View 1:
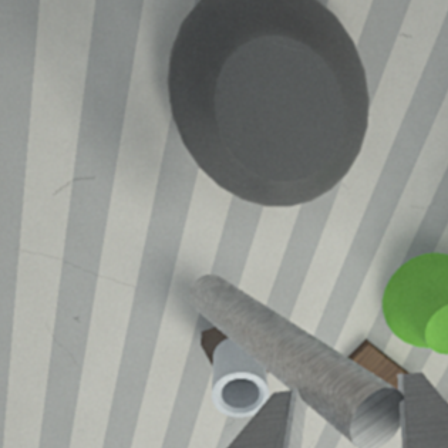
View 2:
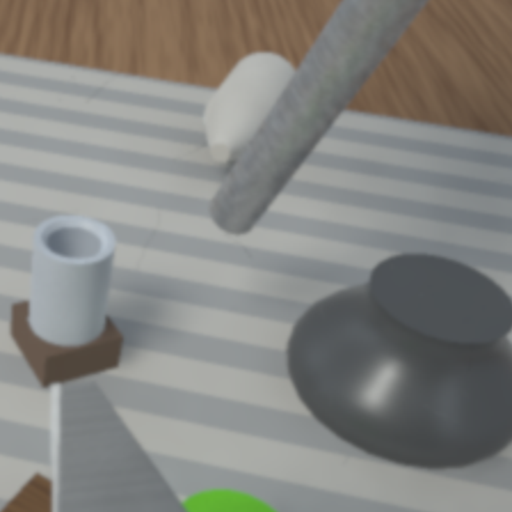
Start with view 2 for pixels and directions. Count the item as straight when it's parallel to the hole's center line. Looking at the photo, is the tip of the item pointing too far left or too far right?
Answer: It's pointing too far left.

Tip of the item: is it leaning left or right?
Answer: Left.

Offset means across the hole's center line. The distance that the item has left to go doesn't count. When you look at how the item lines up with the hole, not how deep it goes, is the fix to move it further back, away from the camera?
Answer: No

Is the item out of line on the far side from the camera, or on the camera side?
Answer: On the far side from the camera, 19 mm.

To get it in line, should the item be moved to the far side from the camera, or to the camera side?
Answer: To the camera side, 19 mm.

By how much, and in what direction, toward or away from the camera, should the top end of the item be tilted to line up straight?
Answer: 19° away from the camera

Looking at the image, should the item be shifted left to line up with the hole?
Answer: Yes

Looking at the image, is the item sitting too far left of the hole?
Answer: No

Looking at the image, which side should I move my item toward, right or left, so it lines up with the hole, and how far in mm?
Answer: Left, 39 mm
